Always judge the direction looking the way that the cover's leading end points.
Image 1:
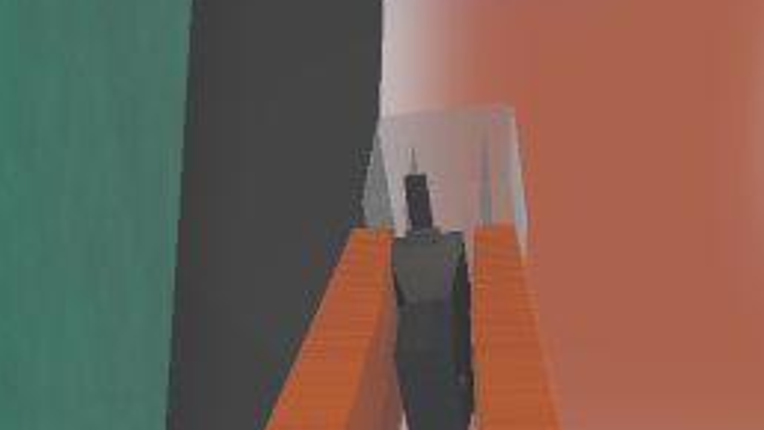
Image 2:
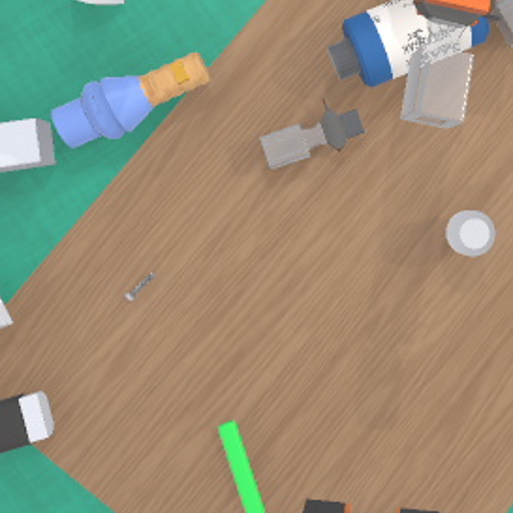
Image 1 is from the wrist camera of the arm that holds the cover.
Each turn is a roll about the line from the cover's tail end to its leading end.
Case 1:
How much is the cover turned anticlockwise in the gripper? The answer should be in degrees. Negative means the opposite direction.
5

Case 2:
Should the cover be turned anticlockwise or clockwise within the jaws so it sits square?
clockwise
